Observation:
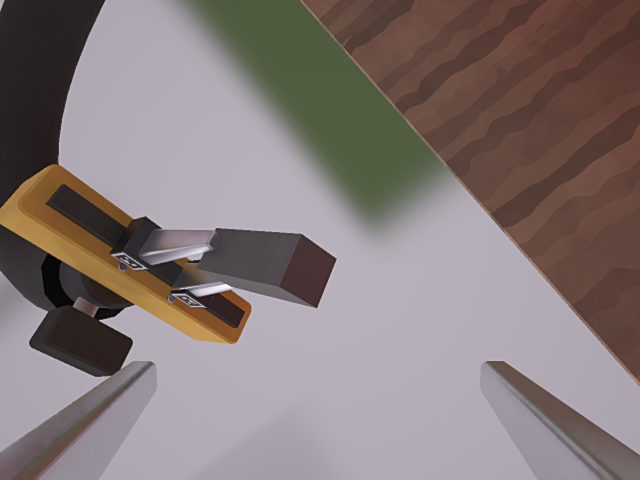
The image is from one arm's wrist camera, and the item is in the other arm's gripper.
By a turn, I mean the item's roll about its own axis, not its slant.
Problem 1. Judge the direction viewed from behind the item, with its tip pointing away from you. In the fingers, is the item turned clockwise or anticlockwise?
Clockwise

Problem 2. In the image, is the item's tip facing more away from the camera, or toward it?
Toward

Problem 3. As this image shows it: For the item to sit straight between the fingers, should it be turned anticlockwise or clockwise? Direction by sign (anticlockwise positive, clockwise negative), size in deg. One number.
-8

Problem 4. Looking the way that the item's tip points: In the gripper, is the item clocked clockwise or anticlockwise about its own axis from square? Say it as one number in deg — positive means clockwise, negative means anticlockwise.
+8

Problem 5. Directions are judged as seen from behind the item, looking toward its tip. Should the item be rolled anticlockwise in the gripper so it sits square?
Yes
